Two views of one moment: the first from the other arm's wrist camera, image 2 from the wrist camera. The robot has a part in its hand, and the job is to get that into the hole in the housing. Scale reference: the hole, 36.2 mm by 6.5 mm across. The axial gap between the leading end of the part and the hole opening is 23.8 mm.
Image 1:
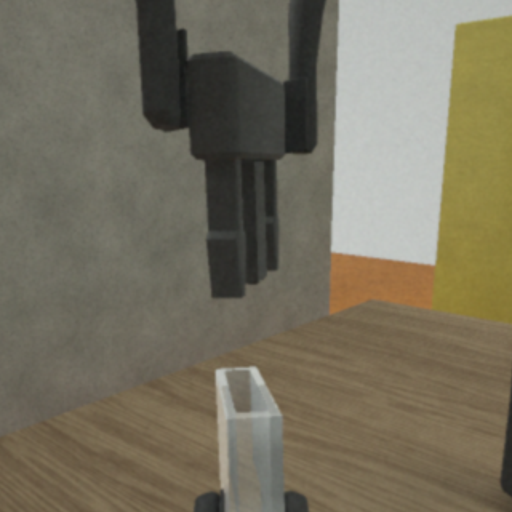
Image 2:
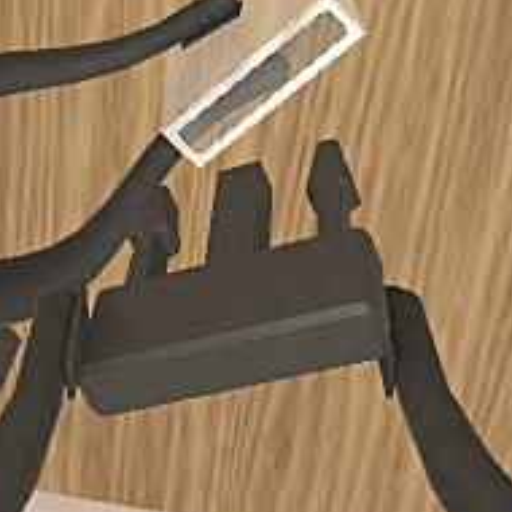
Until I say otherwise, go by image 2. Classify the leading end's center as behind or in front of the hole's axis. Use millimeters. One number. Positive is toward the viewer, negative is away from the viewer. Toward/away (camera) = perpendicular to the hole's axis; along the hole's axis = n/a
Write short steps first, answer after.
Image 2: leading end at (245, 178), hole at (261, 84)
Image 1: leading end at (249, 281), hole at (243, 388)
Let g be the gap along the axis, d the offset away from image 2's camera, and s the offset to the right in image 2
s ≈ -4.0 mm
In image 2 it looks 14.5 mm out along the axis: 0.43 g + 0.9 d + 0.02 s = 14.5
In image 1 it looks 21.5 mm out along the axis: 0.97 g - 0.14 d + 0.21 s = 21.5
Solving: g = 23.7 mm, d = 4.9 mm
So: -4.9
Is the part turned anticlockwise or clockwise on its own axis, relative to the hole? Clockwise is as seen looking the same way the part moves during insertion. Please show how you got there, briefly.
Across its leading end, its midline runs from (153, 203) to (342, 152)
Matched to the hole, that would run from (173, 230) to (323, 123)
So it's rolled about 21° clockwise
So: Clockwise
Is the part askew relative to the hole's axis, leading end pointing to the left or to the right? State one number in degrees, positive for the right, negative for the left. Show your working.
Leading end at (245, 178)
30 mm back along its center line: (232, 311)
If it were straight, that would be at (253, 299)
The difference has a component of 22.5 px to the left
At about 7.72 px/mm, that's 22.5 / 7.72 = 2.9 mm
Its back end leans asin(2.9 / 30) = 6° that way, so its leading end points to the right
So: 6
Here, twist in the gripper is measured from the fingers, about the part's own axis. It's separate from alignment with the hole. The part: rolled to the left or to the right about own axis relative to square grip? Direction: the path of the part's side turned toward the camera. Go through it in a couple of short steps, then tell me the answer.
Across its leading end, its midline runs from (153, 203) to (342, 152)
Square in the fingers, that would run from (145, 174) to (348, 182)
So it's rolled about 20° to the left
So: Left
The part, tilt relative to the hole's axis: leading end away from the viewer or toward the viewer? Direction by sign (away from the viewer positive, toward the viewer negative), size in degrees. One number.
-3
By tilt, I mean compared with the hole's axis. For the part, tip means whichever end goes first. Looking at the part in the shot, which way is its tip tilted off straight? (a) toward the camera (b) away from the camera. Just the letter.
a
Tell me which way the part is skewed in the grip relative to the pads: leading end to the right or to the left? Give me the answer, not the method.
Right
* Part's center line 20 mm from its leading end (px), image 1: (245, 180)
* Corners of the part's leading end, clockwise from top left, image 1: (210, 298), (255, 268), (279, 268), (241, 298)
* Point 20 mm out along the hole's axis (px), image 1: (240, 297)
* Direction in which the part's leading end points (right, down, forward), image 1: [0.04, 0.97, 0.25]
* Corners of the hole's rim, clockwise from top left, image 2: (175, 133), (326, 7), (350, 33), (199, 156)
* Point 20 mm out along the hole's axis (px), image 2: (267, 138)
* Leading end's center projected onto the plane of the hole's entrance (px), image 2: (240, 110)
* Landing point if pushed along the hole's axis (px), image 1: (253, 395)
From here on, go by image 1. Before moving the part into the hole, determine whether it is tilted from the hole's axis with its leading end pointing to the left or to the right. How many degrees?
0 deg
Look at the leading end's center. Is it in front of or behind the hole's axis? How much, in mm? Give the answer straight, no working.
6.0 mm in front
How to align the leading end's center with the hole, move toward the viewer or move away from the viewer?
Away
